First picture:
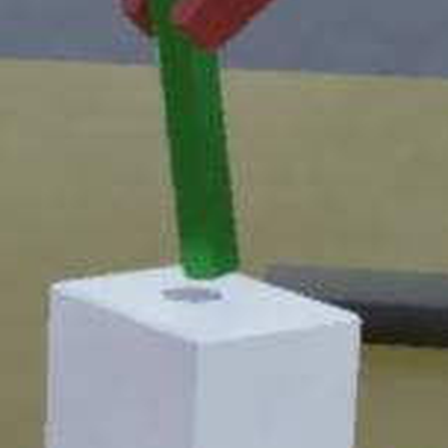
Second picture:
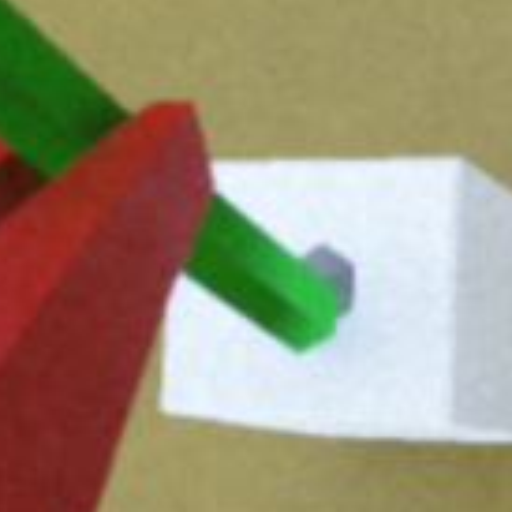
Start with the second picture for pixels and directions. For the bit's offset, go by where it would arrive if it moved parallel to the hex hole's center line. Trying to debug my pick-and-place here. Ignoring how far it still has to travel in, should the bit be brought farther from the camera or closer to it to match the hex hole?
Farther
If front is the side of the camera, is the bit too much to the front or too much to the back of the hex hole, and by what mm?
Too much to the front, 1 mm.
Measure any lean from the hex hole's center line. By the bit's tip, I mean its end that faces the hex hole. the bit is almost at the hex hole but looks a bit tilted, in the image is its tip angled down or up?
its tip is angled down.
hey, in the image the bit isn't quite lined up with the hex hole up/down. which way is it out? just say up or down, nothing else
down
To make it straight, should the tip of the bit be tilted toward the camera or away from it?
The tip should be tilted 2.4° away from the camera.
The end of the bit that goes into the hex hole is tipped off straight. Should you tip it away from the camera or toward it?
away
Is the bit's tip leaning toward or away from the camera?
It's leaning toward the camera.
